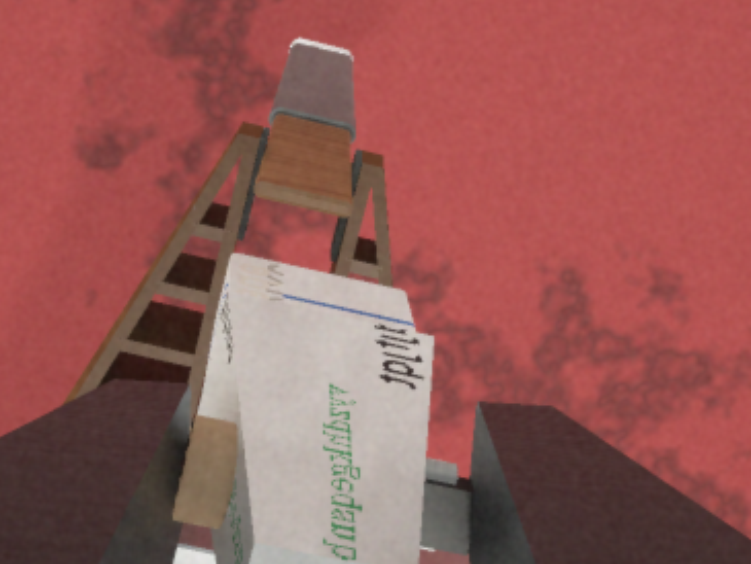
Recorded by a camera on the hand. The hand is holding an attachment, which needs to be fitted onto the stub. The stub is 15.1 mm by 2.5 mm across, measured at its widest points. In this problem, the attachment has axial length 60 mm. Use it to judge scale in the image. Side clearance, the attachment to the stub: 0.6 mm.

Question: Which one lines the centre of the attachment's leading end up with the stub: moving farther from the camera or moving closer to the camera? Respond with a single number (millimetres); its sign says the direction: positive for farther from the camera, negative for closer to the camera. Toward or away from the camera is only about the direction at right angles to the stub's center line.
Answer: -3
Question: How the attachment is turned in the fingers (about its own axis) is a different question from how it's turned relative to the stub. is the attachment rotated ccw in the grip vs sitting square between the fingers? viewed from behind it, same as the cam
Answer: no
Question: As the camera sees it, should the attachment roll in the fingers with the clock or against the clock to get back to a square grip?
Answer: against the clock
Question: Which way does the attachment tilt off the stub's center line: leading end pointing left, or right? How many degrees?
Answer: 2 degrees left
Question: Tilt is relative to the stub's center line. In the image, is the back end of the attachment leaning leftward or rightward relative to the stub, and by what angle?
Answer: Rightward, 2°
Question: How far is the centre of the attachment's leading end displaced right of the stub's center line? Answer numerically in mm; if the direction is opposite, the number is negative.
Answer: 2
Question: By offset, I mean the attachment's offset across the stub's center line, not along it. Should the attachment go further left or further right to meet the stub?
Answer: left
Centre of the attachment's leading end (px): (311, 305)
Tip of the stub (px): (303, 200)
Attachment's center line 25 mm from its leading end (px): (314, 394)
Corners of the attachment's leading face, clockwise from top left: (231, 250), (407, 290), (388, 357), (214, 320)
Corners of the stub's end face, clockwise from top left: (259, 186), (348, 207), (346, 215), (257, 194)
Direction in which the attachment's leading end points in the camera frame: [-0.05, -0.22, 0.97]
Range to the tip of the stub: 17.8 cm
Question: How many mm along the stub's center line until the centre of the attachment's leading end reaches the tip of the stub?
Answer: Hard to tell when looking along the axis: roughly 23 to 42 mm. A side view would help.
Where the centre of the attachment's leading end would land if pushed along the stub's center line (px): (317, 221)
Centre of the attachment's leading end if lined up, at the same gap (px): (293, 279)
